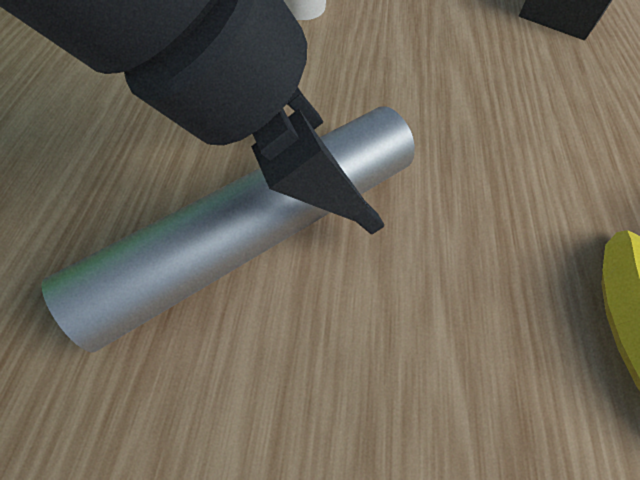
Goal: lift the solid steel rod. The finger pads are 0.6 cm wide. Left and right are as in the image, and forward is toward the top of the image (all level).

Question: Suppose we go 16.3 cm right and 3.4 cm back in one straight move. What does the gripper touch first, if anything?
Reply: The solid steel rod
